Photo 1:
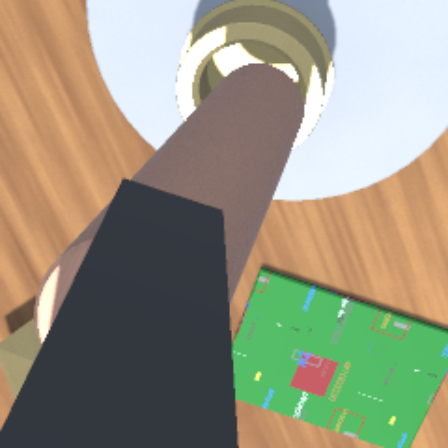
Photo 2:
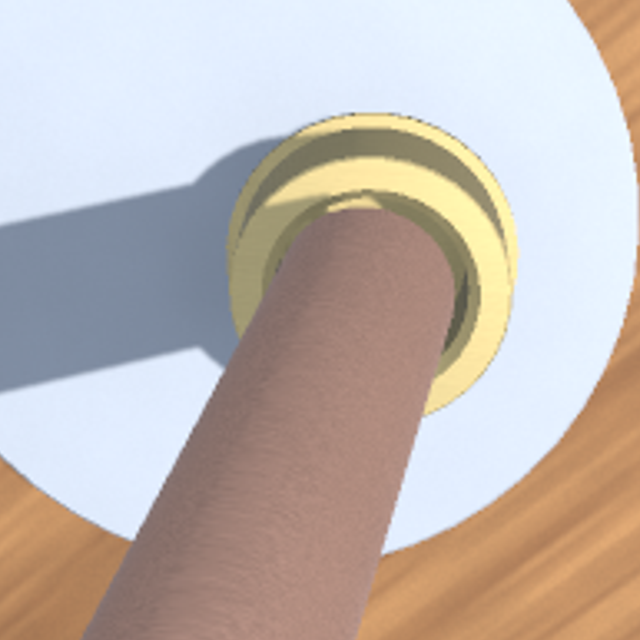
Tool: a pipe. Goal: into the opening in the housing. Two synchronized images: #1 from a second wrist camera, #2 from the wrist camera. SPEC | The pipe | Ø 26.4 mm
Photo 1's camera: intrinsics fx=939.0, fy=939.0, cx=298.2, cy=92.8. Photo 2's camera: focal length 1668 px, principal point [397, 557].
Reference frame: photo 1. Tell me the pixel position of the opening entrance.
[249, 94]

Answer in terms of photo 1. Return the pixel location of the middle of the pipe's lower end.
[258, 108]

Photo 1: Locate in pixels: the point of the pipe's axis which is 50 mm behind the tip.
[228, 156]

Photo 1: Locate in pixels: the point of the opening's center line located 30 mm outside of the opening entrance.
[234, 136]

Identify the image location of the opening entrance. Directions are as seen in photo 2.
[370, 297]

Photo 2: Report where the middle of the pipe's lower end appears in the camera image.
[367, 291]

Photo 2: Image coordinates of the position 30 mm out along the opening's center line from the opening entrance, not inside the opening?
[367, 371]

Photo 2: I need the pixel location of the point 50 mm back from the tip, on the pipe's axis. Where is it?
[300, 455]

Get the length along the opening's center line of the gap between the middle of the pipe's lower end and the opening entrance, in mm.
8 mm

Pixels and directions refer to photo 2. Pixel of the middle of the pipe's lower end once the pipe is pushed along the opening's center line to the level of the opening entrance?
[368, 273]

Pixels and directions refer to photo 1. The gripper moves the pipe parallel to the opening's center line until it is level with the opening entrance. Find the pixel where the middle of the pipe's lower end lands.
[261, 97]

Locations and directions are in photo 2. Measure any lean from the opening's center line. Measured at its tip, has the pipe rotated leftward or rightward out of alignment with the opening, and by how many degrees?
Rightward, 9°

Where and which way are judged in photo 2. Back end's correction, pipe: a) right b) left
a

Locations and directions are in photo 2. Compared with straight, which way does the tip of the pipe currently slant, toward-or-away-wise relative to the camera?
Toward the camera

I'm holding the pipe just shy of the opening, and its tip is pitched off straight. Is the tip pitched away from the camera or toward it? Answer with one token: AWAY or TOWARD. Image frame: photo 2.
TOWARD

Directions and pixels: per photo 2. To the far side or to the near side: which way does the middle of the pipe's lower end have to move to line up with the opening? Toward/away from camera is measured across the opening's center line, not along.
Far side
